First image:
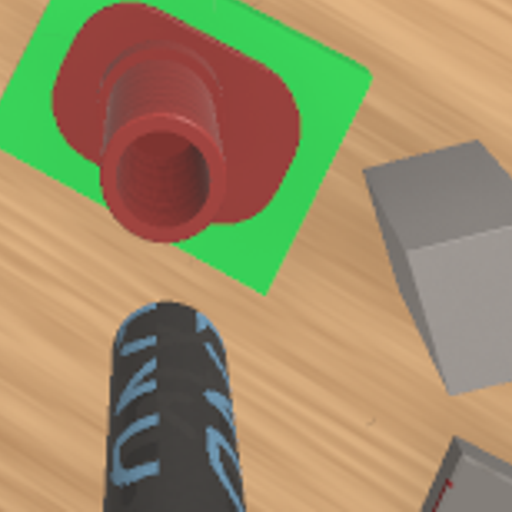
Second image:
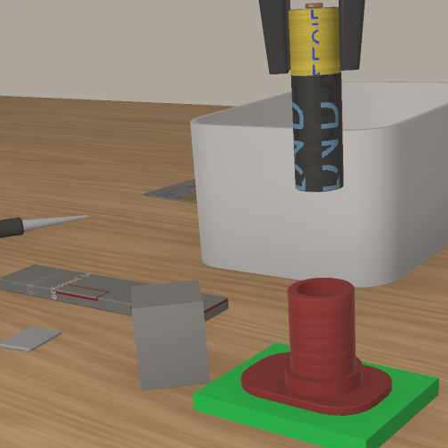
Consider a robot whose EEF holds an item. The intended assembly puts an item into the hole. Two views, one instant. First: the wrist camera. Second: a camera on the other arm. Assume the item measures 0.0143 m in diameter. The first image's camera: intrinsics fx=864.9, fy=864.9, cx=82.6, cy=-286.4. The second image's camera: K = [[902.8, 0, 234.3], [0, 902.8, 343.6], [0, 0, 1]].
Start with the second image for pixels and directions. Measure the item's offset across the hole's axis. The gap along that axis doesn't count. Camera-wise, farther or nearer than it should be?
Farther
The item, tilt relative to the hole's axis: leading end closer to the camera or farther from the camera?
closer
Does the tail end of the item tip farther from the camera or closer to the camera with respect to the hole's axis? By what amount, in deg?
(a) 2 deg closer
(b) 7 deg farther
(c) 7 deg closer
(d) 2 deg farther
d
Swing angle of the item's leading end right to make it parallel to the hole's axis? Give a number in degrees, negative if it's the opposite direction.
0
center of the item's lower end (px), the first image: [168, 356]
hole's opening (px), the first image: [162, 179]
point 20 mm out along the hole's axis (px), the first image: [165, 250]
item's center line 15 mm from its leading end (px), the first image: [172, 457]
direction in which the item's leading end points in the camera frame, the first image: [0.07, 0.01, 1.00]
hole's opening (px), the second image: [320, 287]
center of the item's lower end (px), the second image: [319, 187]
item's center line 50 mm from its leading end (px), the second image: [314, 8]
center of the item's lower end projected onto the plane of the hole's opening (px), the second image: [322, 279]
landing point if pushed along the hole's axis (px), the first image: [164, 232]
